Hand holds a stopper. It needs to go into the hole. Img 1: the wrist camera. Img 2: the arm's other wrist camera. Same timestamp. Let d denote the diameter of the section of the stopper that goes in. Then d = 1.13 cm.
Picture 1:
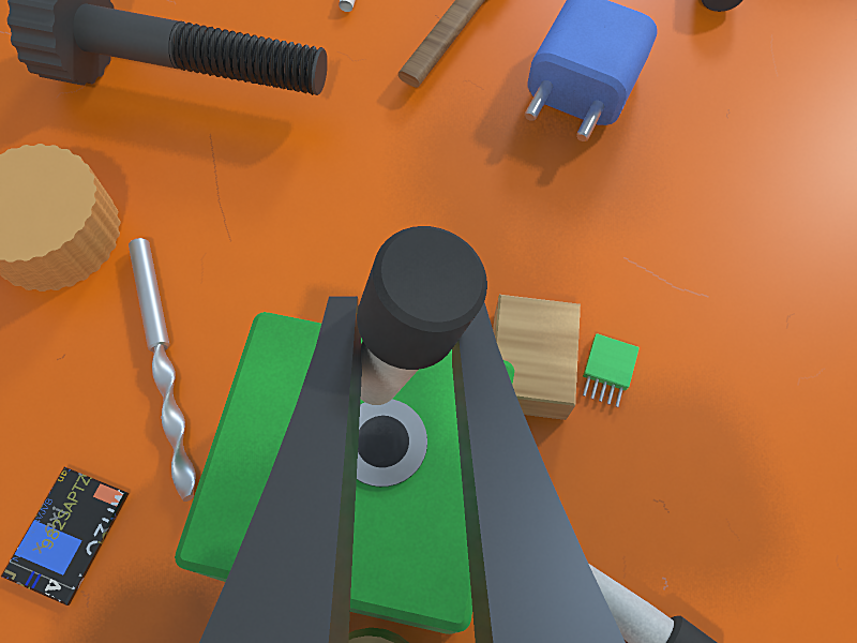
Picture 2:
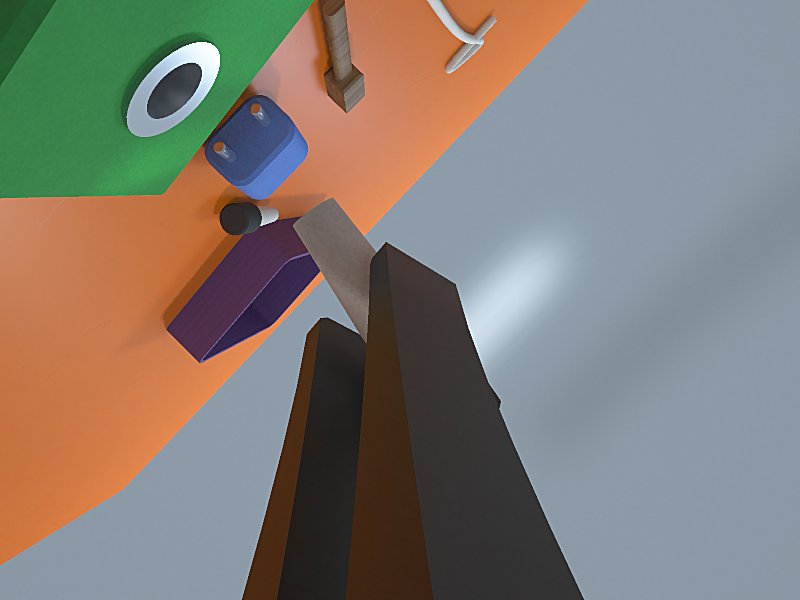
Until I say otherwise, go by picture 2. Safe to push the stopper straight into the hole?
Not yet. Tilt the stopper's tail end 11 deg toward the top of the picture and 6 deg nearer to the camera, pivoting on its tip. Shift the stopper 1.6 mm toward the bottom of the picture and 2.9 mm nearer to the camera. Then guide it straight in.
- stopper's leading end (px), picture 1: (375, 383)
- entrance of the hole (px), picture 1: (382, 441)
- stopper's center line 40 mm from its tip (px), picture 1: (421, 294)
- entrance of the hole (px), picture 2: (175, 91)
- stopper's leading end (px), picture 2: (313, 212)
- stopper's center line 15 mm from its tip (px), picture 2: (363, 283)
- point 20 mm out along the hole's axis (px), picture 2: (258, 172)
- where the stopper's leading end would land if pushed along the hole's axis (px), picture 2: (187, 90)
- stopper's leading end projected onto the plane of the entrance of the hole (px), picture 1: (382, 426)
